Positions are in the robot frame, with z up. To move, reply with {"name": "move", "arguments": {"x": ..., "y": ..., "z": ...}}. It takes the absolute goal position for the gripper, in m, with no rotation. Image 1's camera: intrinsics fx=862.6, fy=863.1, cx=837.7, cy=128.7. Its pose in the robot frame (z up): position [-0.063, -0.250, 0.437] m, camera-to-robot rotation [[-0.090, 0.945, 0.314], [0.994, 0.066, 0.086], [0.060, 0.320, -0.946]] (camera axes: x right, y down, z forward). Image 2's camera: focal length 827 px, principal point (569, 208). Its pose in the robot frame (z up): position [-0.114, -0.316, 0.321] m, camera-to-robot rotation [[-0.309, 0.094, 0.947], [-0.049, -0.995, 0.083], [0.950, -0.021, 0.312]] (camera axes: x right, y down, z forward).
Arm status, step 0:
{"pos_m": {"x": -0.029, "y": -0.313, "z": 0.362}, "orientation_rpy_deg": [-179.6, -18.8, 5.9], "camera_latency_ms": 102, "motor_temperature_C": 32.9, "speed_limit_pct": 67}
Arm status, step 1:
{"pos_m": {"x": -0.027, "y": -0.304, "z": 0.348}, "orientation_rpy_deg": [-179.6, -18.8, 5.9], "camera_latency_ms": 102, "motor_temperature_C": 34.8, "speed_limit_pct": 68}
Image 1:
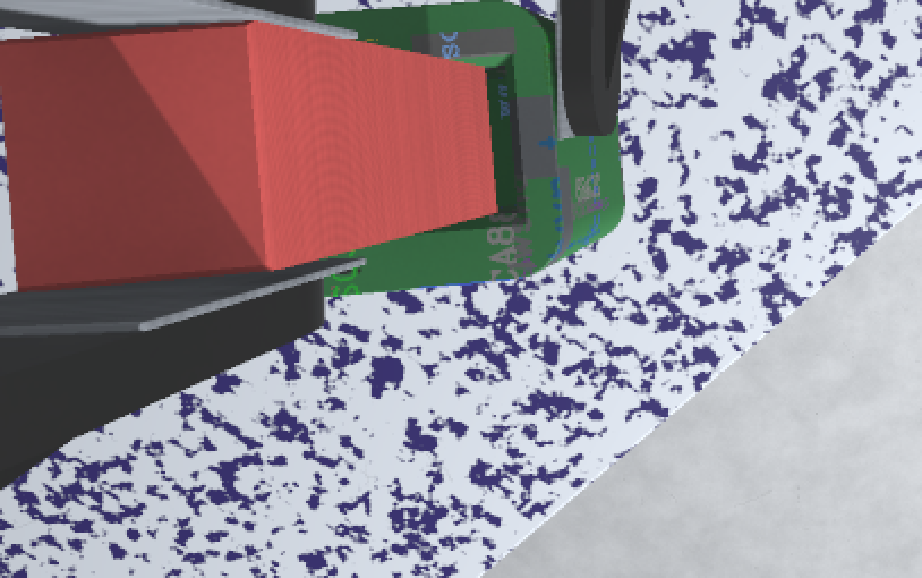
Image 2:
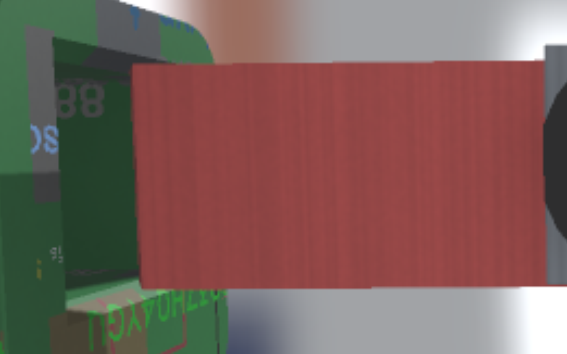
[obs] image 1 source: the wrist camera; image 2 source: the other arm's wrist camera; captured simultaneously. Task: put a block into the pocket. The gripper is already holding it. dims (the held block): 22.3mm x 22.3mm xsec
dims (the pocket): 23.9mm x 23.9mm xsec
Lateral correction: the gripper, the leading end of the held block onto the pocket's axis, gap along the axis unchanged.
{"name": "move", "arguments": {"x": -0.027, "y": -0.304, "z": 0.348}}
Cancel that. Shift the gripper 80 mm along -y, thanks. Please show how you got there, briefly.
Now at {"x": -0.027, "y": -0.304, "z": 0.348}
Move by {"x": 0.000, "y": -0.080, "z": 0.000}
x: -0.027 + 0.000 = -0.027
y: -0.304 - 0.080 = -0.384
z: 0.348 + 0.000 = 0.348
So: {"name": "move", "arguments": {"x": -0.027, "y": -0.384, "z": 0.348}}
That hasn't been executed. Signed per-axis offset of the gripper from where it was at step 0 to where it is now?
{"x": 0.002, "y": 0.009, "z": -0.014}
